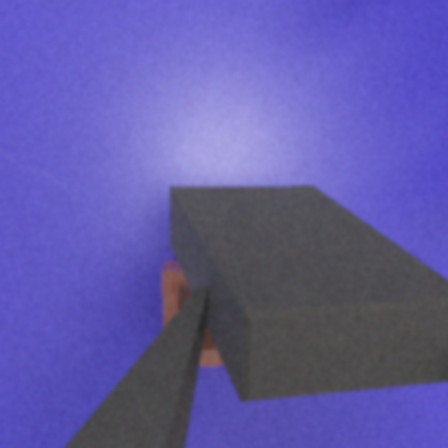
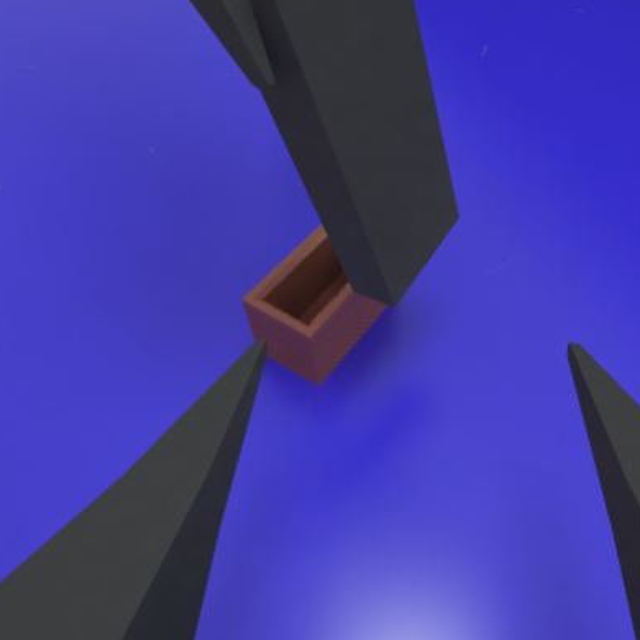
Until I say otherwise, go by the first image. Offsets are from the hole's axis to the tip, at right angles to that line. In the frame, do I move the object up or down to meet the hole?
down
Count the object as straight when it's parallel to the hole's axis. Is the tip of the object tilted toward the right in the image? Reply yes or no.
no
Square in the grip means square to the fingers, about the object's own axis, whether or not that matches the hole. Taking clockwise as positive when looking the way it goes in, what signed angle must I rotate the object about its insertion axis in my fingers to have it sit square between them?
-3°
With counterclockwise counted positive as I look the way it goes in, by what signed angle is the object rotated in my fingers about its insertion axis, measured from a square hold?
-3°
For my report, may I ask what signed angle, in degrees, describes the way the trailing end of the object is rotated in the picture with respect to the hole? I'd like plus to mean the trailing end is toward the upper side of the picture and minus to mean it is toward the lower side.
-12°
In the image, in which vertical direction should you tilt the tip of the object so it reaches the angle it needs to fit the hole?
Down
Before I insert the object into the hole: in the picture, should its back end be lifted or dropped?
Lifted
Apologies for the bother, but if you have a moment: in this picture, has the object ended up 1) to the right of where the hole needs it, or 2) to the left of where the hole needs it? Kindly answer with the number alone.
2
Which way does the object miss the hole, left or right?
left
